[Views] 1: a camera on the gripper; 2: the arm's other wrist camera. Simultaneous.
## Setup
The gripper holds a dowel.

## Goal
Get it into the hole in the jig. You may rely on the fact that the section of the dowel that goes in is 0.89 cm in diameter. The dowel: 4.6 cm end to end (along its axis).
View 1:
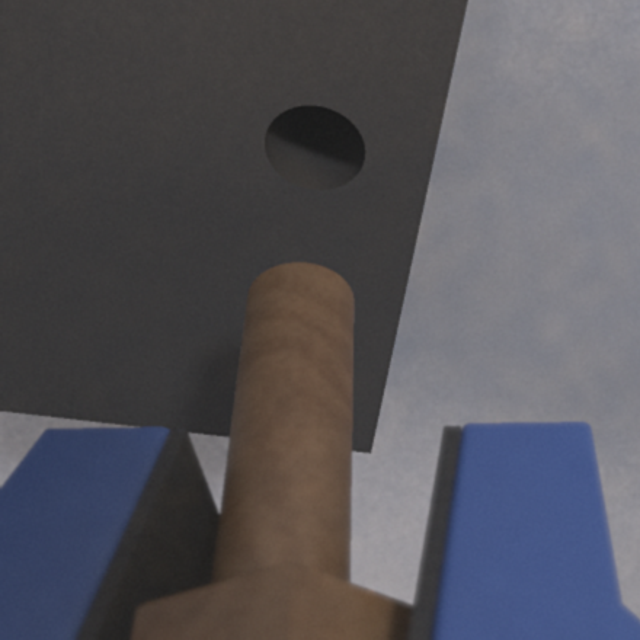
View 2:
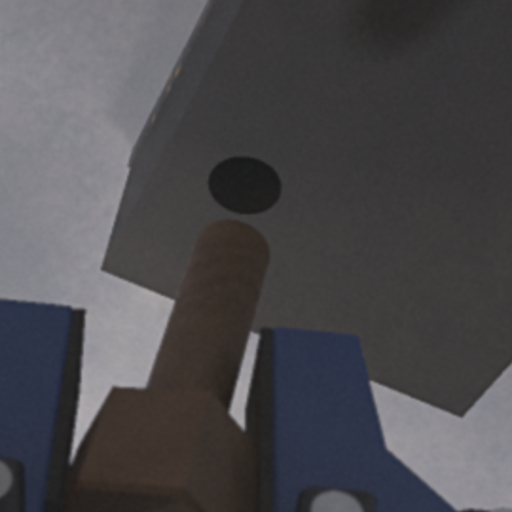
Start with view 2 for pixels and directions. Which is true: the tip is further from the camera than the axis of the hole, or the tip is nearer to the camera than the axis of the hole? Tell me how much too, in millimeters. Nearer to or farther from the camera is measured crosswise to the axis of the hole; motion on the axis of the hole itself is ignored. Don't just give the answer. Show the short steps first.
View 2: tip at (233, 248), hole at (244, 186)
View 1: tip at (301, 298), hole at (315, 148)
Let g be the gap along the axis, d the offset away from view 2's camera, and s the offset to the right in view 2
s ≈ 0.0 mm
In view 2 it looks 7.4 mm out along the axis: 0.63 g + 0.78 d = 7.4
In view 1 it looks 12.9 mm out along the axis: 0.52 g - 0.8 d + 0.3 s = 12.9
Solving: g = 17.6 mm, d = -4.7 mm
=> nearer, 4.7 mm

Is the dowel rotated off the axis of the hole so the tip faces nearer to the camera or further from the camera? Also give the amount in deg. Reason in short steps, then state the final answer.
Tip at (233, 248)
30 mm back along its center line: (178, 428)
If it were straight, that would be at (196, 446)
The difference has a component of 13.6 px nearer to the camera
At about 6.56 px/mm, that's 13.6 / 6.56 = 2.1 mm
Its rear end leans asin(2.1 / 30) = 4° that way, so its tip points further from the camera
=> further, 4 degrees
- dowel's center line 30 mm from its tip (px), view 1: (280, 602)
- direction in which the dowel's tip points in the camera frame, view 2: [0.19, -0.60, 0.78]
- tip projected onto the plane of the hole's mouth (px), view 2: (250, 157)
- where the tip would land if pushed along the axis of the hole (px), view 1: (323, 189)

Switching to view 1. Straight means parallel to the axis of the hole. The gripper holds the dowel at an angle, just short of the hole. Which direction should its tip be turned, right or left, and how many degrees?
Right, 5 degrees

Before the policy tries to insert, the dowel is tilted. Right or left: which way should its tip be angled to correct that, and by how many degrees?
Right, 5 degrees
